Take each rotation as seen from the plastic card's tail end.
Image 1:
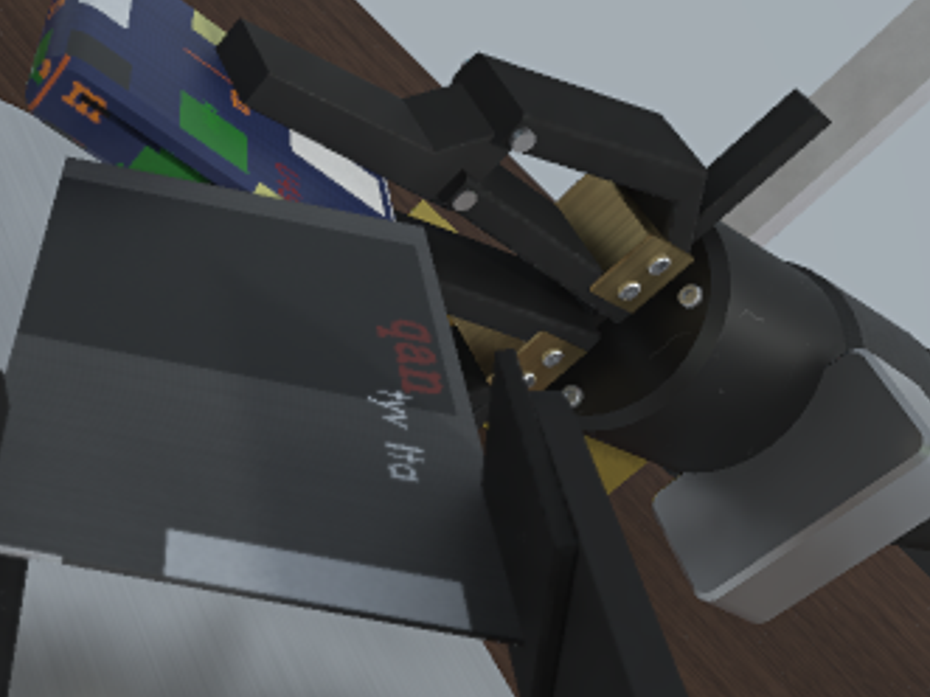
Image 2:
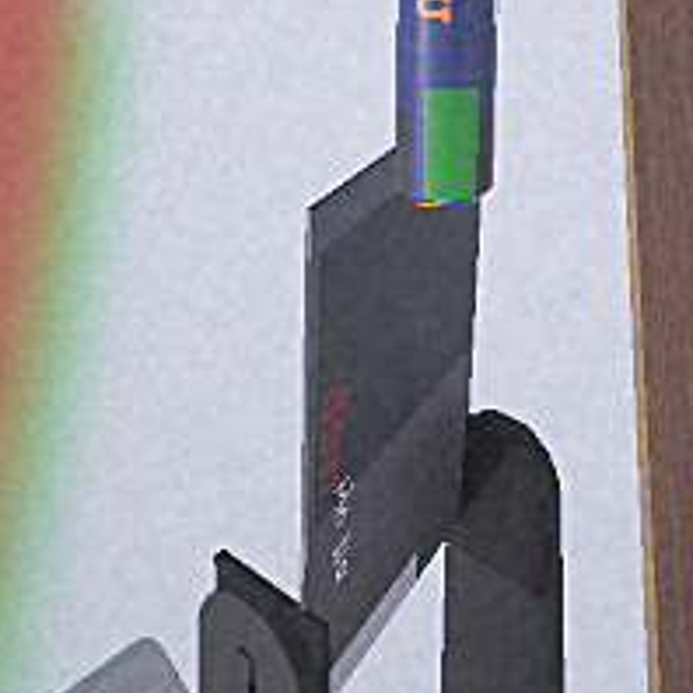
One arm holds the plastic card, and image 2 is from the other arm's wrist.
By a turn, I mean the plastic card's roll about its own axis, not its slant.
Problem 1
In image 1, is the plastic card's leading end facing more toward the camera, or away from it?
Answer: Away
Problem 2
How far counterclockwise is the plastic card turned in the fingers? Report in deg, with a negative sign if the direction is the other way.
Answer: -15
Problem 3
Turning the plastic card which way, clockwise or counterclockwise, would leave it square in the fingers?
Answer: Counterclockwise
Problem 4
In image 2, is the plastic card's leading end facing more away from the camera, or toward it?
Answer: Toward
